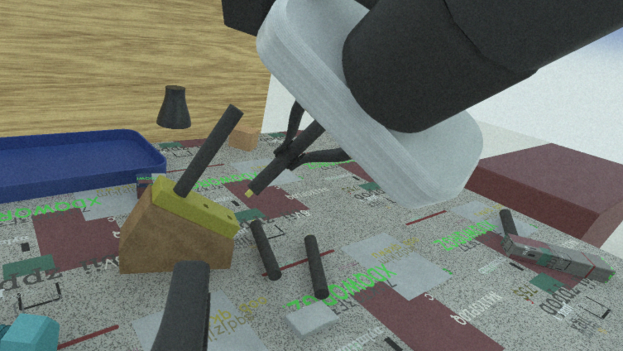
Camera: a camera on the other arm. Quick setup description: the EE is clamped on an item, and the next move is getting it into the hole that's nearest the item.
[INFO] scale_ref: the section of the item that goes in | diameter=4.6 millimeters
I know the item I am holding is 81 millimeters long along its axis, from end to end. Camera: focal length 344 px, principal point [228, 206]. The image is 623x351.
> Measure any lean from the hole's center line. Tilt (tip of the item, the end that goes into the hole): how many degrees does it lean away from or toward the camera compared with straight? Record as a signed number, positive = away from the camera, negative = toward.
-7.2°

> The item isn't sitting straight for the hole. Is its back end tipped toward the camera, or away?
Away

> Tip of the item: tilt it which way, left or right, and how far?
8.5° to the right

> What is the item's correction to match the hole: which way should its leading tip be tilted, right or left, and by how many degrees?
Right, 8.5 degrees

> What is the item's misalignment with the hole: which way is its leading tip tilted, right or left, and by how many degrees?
Left, 8.5 degrees
